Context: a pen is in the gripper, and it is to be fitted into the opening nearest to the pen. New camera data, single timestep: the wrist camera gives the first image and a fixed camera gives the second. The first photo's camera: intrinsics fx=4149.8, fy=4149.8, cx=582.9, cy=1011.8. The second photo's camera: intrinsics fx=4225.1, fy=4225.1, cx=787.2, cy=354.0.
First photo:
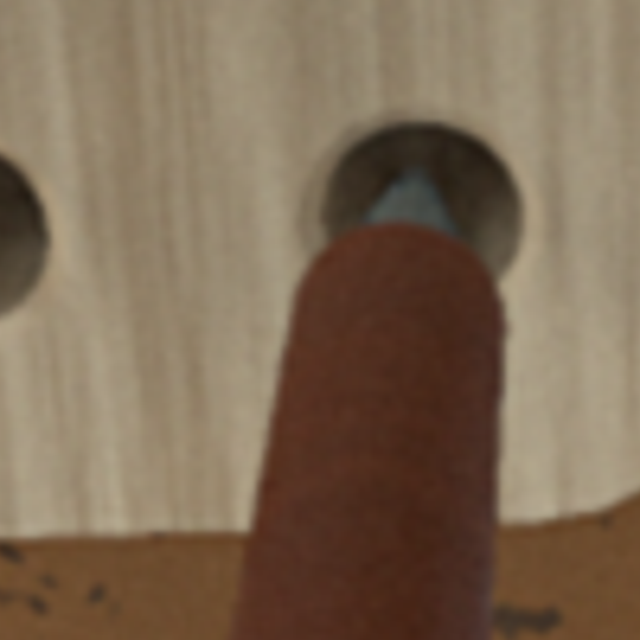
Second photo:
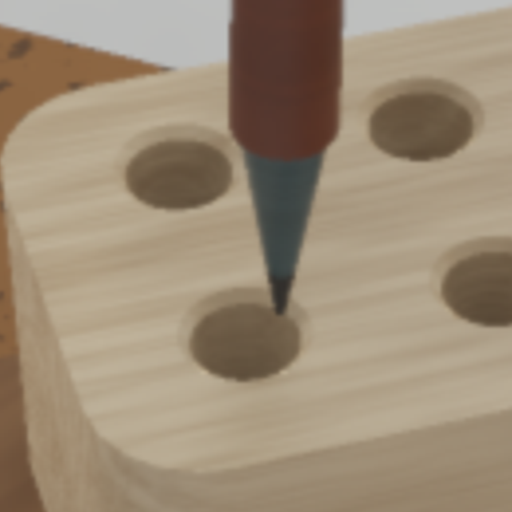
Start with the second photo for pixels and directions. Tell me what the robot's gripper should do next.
Swing the pen's back end 2.6° left, pivoting on its leading end. Shift the pen 4 mm left and 1 mm to the near side. Then slide it straight in.
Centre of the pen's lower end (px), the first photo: (416, 174)
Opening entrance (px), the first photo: (422, 225)
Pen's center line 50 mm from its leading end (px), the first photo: (375, 522)
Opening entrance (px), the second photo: (245, 333)
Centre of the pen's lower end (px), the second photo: (280, 311)
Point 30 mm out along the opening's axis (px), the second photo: (234, 106)
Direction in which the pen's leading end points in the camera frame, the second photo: [-0.10, 0.73, 0.68]
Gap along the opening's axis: 2 mm
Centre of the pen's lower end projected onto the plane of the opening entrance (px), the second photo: (280, 326)
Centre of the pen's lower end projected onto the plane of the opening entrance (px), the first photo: (418, 161)
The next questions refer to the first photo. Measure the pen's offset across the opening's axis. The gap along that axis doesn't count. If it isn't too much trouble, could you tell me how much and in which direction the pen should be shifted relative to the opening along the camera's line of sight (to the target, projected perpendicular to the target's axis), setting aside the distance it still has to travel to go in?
4 mm away from the camera
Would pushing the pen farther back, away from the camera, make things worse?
No
